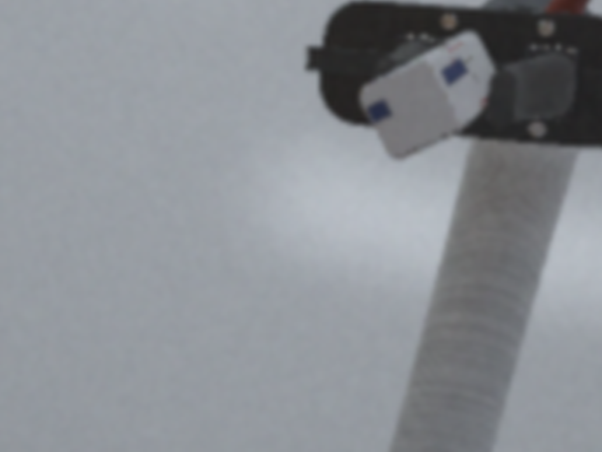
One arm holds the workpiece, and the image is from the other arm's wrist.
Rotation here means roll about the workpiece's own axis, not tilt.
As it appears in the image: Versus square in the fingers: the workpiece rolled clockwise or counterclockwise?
Counterclockwise
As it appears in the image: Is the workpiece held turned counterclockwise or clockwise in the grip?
Counterclockwise
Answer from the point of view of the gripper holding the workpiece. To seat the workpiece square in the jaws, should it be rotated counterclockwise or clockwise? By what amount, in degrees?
31 deg counterclockwise
